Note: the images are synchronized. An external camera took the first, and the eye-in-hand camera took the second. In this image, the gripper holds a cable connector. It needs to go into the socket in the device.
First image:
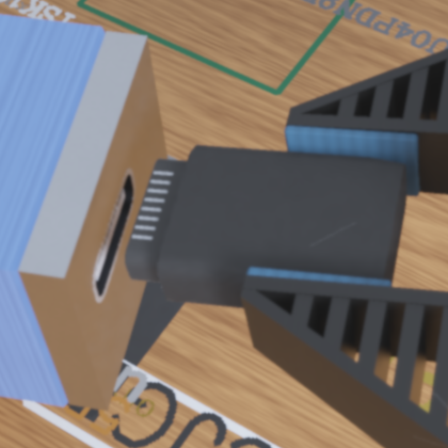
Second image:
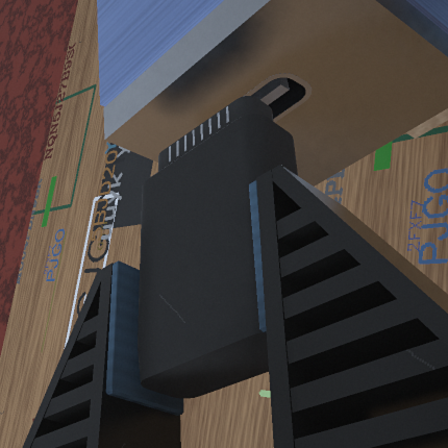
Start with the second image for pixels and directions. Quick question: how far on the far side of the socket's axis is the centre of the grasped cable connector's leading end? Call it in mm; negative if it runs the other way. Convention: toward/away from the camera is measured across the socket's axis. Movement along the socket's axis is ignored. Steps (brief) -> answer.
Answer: The second image: tip at (213, 135), socket at (248, 117)
The first image: tip at (145, 217), socket at (114, 234)
Let g be the gap along the axis, d the offset away from the second image's camera, and s the offset to the right in the second image
s ≈ -6.8 mm
In the second image it looks 2.0 mm out along the axis: 0.79 g + 0.61 d + 0.02 s = 2.0
In the first image it looks -3.7 mm across the axis (down is positive): 0.95 d - 0.3 s = -3.7
Solving: g = 7.4 mm, d = -6.0 mm
So: -6.0

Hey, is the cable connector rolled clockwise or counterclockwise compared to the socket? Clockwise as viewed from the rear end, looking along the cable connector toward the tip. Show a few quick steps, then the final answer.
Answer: Across its tip, its midline runs from (168, 165) to (263, 101)
Matched to the socket, that would run from (170, 166) to (261, 99)
So it's rolled about 3° clockwise
So: Clockwise

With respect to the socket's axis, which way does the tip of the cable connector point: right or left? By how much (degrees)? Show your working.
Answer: Tip at (213, 135)
30 mm back along its center line: (219, 283)
If it were straight, that would be at (233, 288)
The difference has a component of 12.2 px left
At about 6.42 px/mm, that's 12.2 / 6.42 = 1.9 mm
Its rear end leans asin(1.9 / 30) = 4° that way, so its tip points right
So: 4 degrees right

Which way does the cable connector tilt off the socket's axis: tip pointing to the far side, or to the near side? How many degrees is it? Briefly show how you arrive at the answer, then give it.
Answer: If it were straight, the cable connector would be seen about 53° from end-on
It's seen about 49° from end-on
Its rear end leans 53 - 49 = 4° to the near side, so its tip points to the far side
So: 4 degrees to the far side

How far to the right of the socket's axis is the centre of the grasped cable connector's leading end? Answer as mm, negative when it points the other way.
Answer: -6.8

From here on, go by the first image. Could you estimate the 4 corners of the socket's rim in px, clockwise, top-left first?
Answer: (129, 167), (135, 194), (100, 303), (92, 277)

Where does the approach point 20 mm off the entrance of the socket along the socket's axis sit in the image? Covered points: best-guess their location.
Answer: (221, 250)

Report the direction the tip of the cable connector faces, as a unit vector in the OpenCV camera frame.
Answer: [-0.97, -0.09, 0.24]

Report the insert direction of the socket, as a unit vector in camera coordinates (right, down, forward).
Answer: [-0.98, -0.14, 0.16]

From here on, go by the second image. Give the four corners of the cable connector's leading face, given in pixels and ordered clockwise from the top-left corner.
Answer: (152, 156), (248, 90), (278, 112), (183, 173)

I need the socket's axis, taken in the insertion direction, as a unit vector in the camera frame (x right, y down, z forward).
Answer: [-0.07, -0.86, 0.50]

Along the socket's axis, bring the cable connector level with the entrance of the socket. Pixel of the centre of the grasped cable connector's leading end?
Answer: (209, 103)

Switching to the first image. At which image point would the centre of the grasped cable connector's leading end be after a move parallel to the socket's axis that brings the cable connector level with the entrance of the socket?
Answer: (105, 212)

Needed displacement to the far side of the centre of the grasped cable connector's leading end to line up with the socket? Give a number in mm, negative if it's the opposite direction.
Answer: +8.3

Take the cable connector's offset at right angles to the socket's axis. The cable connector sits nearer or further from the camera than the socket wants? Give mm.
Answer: Nearer, 8.3 mm.

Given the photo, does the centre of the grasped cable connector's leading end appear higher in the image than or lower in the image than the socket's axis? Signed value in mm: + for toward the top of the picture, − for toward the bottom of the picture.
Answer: +3.7

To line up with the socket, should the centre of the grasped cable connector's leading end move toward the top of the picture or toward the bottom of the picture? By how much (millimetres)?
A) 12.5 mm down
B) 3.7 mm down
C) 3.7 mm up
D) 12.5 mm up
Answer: B
